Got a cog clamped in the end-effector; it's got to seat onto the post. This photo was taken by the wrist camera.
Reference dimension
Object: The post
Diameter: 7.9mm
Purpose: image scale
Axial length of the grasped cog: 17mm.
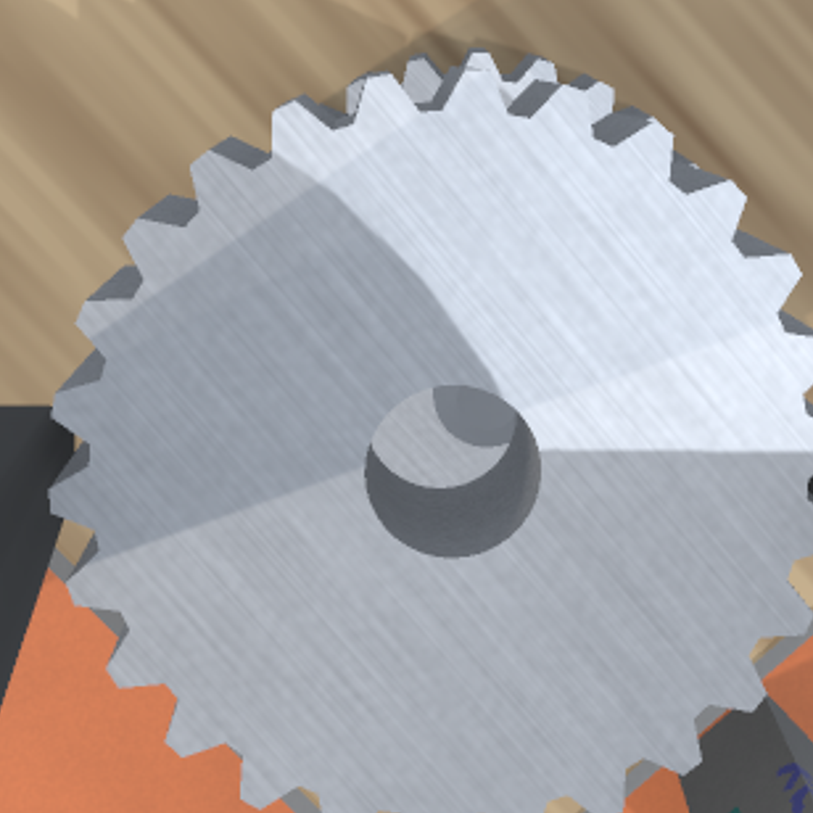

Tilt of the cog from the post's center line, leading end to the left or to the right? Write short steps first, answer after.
Leading end at (440, 413)
10 mm back along its center line: (447, 445)
If it were straight, that would be at (440, 449)
The difference has a component of 6.8 px to the right
At about 15.75 px/mm, that's 6.8 / 15.75 = 0.4 mm
Its rear end leans asin(0.4 / 10) = 2° that way, so its leading end points to the left
=> left
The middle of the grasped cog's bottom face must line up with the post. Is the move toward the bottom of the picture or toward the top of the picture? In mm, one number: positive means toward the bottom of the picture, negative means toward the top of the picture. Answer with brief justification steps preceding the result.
Leading end at (440, 413), post at (487, 399)
Gap along the axis ≈ 5.1 mm
Pushed straight on, it lands at (440, 397)
Its miss has a component of 3.0 px toward the top of the picture
Scale that way ≈ 13.61 px/mm
Offset = 3.0 / 13.61 = 0.2 mm
=> 0.2
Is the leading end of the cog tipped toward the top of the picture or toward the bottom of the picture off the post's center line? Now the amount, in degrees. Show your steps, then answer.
Leading end at (440, 413)
10 mm back along its center line: (447, 445)
If it were straight, that would be at (440, 449)
The difference has a component of 4.4 px toward the top of the picture
At about 15.34 px/mm, that's 4.4 / 15.34 = 0.3 mm
Its rear end leans asin(0.3 / 10) = 2° that way, so its leading end points toward the bottom of the picture
=> down, 2°
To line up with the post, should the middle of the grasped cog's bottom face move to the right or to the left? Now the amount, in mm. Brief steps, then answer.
Leading end at (440, 413), post at (487, 399)
Gap along the axis ≈ 5.1 mm
Pushed straight on, it lands at (440, 397)
Its miss has a component of 47.3 px to the left
Scale that way ≈ 13.92 px/mm
Offset = 47.3 / 13.92 = 3.4 mm
=> right, 3.4 mm
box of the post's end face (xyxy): [457, 370, 518, 429]
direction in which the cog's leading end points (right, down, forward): [-0.06, -0.12, 0.99]
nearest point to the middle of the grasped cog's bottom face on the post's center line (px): (489, 416)
